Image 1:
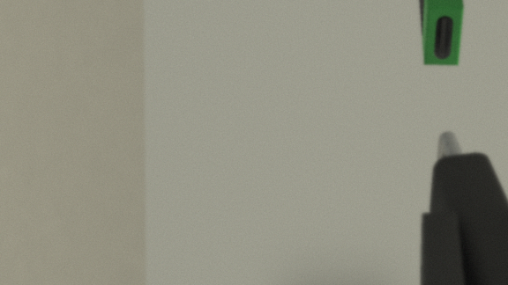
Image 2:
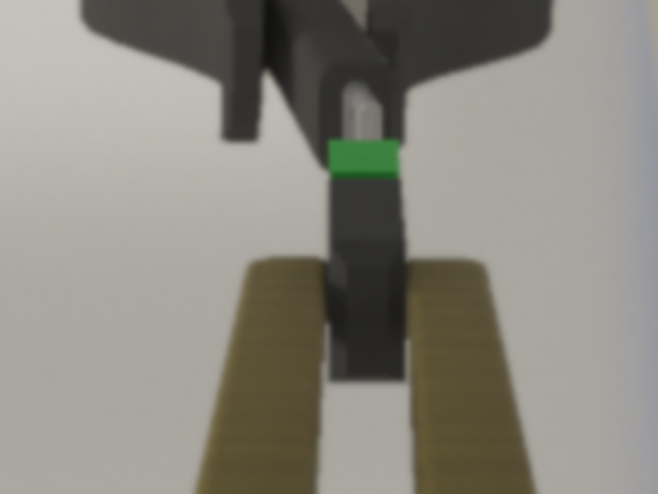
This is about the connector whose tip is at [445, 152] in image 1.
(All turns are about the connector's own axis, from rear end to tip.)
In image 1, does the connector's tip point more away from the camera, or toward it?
away
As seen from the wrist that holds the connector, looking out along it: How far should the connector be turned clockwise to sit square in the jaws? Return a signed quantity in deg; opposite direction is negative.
-2
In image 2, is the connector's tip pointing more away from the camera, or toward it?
toward
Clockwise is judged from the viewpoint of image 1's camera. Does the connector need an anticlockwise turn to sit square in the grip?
yes
